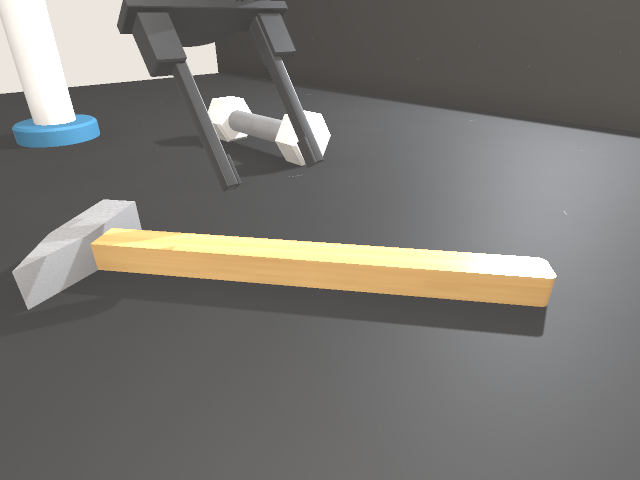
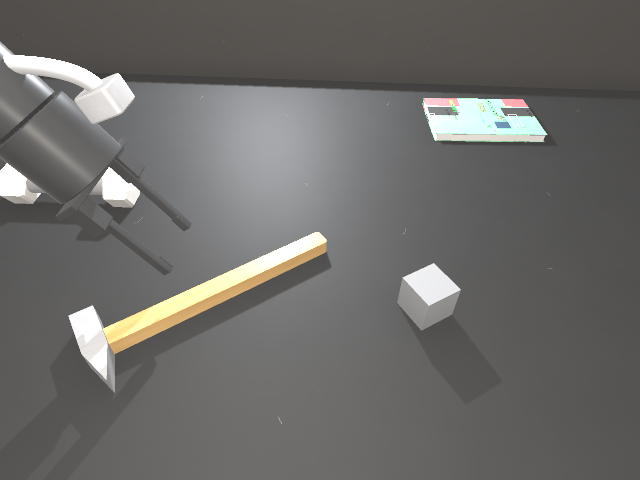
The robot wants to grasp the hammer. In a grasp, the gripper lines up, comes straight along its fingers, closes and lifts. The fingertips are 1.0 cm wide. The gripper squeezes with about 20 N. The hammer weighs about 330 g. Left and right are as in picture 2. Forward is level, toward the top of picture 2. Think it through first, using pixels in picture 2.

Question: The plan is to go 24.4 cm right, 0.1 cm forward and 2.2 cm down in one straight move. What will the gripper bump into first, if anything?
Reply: Path of the gripper's tip: (179, 248) to (408, 264)
Height above the table: 4.2 cm to 2.0 cm
After 23.1 cm, a finger hits the plastic cube at (401, 287).
Answer: The plastic cube
